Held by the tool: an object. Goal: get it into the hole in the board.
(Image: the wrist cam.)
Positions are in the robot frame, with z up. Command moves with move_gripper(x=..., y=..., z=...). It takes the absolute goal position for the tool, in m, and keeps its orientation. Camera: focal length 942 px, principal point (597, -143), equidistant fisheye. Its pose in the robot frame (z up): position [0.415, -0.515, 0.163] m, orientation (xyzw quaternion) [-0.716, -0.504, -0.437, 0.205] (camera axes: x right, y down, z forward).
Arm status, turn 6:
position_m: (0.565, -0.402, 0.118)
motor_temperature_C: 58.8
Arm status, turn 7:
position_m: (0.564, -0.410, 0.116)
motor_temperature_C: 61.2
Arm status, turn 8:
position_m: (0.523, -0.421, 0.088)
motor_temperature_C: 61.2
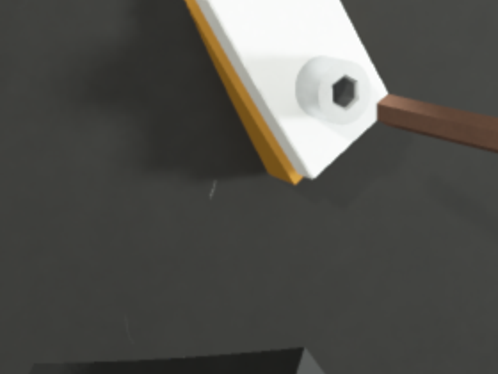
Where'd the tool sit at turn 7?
(0.564, -0.410, 0.116)
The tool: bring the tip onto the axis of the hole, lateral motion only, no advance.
move_gripper(x=0.521, y=-0.421, z=0.088)
